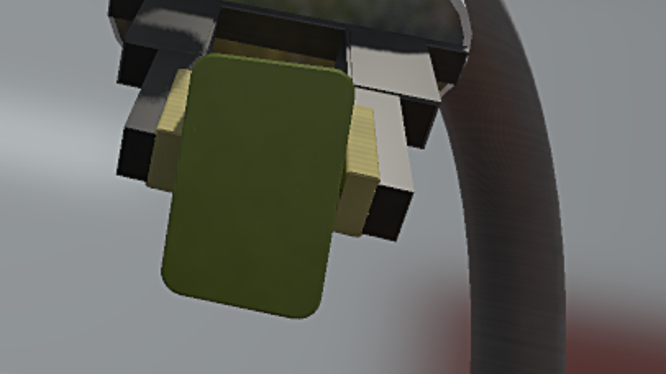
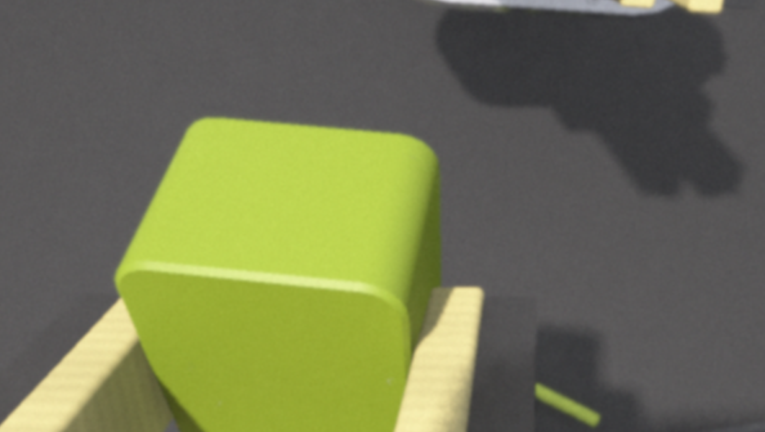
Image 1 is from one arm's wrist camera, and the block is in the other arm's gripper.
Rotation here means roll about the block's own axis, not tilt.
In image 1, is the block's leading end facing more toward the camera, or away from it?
Toward

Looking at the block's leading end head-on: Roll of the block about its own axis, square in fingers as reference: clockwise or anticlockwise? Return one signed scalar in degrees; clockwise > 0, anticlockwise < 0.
-4
